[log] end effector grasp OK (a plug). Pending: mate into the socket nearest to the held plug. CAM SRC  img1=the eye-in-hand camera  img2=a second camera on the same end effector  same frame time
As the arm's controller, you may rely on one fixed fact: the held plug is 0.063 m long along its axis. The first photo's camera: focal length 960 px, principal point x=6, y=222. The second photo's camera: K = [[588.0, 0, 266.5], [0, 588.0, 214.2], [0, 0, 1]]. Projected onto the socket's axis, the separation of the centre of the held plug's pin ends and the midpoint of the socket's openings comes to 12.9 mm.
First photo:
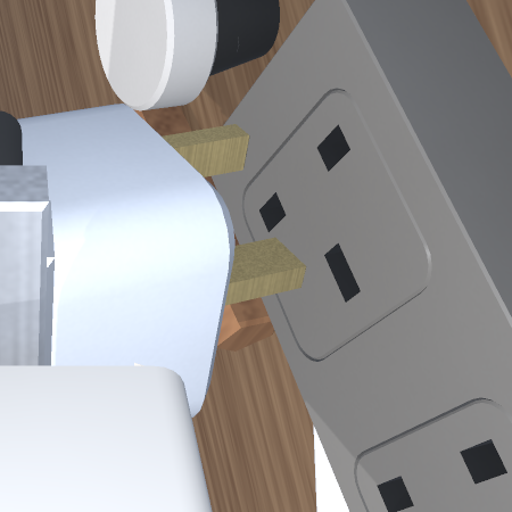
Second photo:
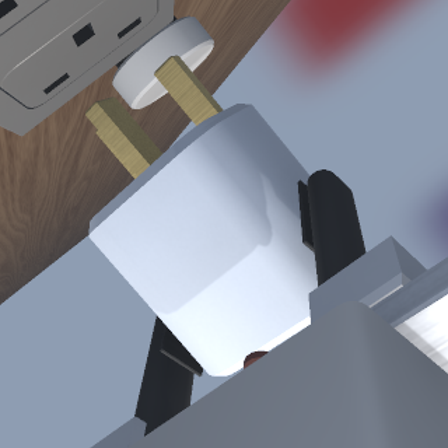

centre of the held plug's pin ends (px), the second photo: x=115, y=99
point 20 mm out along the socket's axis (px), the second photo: x=146, y=115

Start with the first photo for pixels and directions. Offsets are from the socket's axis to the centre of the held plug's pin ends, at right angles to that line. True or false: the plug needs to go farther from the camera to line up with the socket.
True

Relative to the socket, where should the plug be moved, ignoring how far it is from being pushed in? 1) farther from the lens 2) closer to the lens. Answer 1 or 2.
1

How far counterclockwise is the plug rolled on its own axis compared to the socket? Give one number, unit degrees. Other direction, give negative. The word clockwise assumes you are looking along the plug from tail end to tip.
30
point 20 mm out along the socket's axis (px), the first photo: x=217, y=251
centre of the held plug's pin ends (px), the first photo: x=263, y=235
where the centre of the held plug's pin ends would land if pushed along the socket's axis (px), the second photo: x=77, y=53
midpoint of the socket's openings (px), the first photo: x=323, y=232
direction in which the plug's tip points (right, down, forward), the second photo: [-0.64, -0.77, -0.10]
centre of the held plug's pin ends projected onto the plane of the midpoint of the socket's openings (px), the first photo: x=332, y=222
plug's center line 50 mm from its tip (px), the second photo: x=256, y=266

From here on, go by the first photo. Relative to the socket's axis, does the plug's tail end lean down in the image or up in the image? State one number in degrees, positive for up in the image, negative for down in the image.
-1
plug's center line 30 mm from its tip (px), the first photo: x=91, y=271

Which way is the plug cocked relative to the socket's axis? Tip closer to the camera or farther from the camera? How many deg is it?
0°
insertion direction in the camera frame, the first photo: [0.94, -0.15, 0.30]
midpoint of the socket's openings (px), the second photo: x=88, y=44

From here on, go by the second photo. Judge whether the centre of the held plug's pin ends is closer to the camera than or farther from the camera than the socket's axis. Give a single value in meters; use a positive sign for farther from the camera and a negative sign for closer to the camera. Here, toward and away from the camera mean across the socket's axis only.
0.0000
